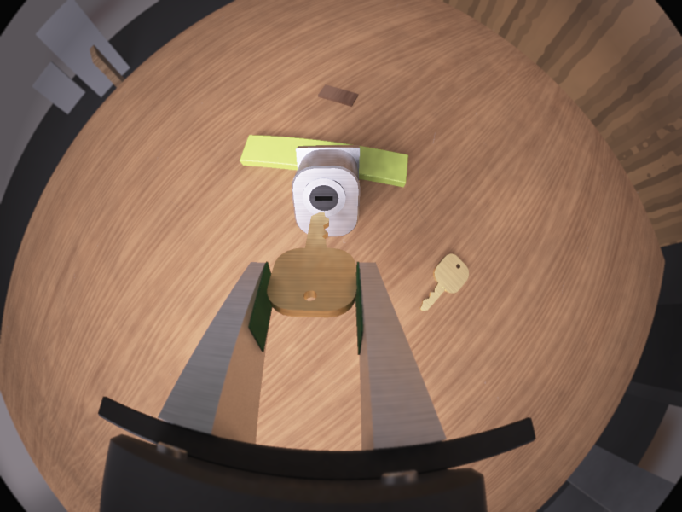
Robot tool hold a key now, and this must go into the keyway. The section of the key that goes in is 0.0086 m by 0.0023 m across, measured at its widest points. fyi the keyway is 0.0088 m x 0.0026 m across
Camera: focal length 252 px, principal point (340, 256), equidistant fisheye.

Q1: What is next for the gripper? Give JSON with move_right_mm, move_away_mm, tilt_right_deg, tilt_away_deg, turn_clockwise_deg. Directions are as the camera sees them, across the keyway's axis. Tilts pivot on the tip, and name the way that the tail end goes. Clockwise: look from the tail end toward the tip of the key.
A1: {"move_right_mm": 0.0, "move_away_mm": 0.1, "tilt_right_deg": 0, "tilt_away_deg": 0, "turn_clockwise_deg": 0}

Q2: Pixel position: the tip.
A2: (321, 214)

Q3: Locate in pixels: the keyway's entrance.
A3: (323, 198)

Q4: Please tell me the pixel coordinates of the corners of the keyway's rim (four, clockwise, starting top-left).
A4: (314, 196), (332, 196), (332, 200), (315, 200)

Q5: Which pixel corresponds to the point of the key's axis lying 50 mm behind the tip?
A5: (309, 306)

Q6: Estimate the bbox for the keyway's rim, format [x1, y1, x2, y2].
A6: [314, 196, 332, 200]

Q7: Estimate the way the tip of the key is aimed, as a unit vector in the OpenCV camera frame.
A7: [0.01, -0.66, 0.75]

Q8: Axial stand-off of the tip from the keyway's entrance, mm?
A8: 15 mm

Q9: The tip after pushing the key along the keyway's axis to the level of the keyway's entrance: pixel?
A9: (323, 198)

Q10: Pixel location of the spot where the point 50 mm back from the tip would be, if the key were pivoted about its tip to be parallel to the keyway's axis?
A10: (310, 306)

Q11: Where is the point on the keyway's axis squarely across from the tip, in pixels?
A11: (321, 214)
